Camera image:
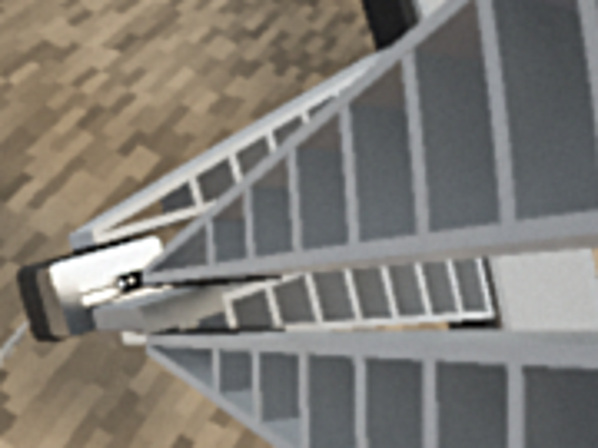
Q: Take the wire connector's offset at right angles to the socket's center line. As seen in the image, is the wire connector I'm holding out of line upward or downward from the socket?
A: downward
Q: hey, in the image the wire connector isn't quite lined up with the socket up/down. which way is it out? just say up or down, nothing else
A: down
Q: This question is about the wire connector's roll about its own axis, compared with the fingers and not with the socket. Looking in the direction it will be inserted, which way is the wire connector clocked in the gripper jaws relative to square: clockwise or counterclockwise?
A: Counterclockwise
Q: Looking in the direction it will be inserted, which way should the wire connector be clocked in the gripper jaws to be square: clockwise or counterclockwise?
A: Clockwise
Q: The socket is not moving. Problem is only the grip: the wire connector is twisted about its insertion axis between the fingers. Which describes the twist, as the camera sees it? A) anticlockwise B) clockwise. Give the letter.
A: A
